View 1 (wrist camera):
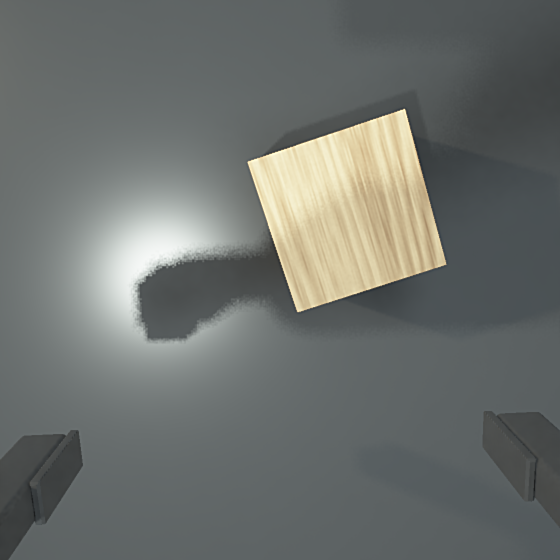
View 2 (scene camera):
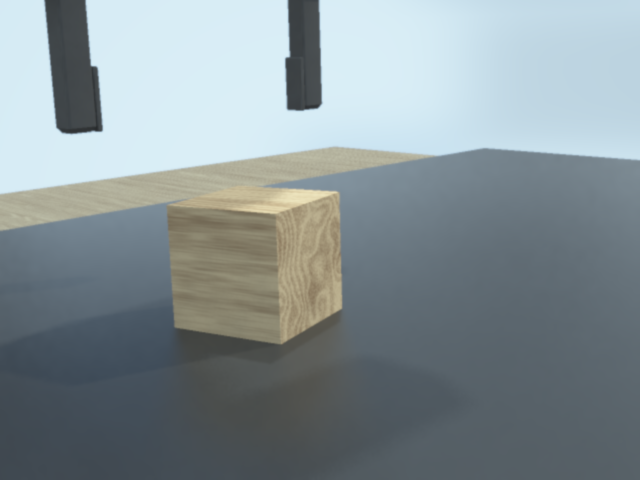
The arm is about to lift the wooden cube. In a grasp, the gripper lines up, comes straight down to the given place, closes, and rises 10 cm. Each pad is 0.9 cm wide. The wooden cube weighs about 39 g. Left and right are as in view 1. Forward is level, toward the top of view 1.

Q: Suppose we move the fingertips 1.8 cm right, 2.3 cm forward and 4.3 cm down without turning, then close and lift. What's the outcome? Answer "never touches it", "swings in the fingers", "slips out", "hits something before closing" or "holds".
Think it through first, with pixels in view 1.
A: Open fingertips: [186, 304] and [490, 290]
Their height above the table: 1.9 cm
Way in: clear.
The fingers overlap it by 2.1 cm from their tips.
They meet a corner or a slope.
That's too steep for friction to hold.
Answer: slips out

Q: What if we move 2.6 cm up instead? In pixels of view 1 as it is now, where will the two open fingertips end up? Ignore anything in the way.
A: [30, 520] and [538, 496]

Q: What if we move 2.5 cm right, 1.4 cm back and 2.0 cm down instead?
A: [205, 457] and [542, 441]

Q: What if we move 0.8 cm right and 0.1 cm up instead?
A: [116, 448] and [519, 430]

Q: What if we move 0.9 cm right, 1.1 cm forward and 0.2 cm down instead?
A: [119, 397] and [521, 379]
